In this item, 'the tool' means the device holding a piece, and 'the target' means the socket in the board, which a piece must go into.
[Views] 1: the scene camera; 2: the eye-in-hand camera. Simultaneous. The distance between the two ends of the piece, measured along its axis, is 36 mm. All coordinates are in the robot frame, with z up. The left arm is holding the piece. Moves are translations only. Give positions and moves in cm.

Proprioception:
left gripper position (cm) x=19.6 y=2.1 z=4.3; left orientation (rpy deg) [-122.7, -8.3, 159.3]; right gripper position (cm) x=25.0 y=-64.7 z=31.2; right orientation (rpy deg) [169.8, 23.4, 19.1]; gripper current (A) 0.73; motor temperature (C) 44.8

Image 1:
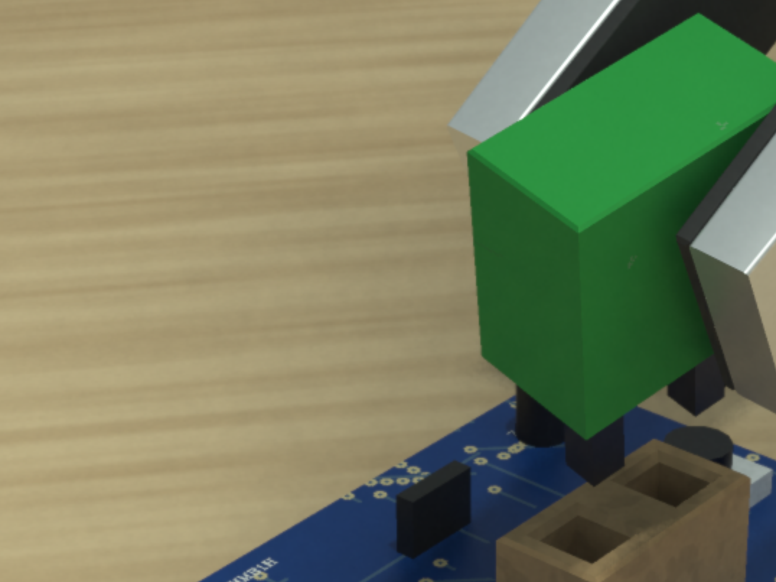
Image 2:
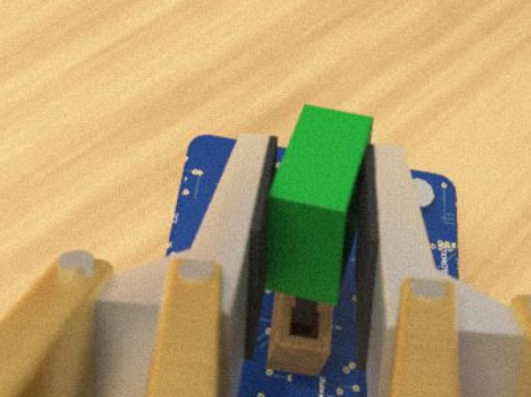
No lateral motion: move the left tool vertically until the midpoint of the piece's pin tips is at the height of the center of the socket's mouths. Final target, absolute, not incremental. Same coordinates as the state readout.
x=19.6 y=2.1 z=3.7

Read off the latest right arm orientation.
[169.8, 23.4, 19.1]
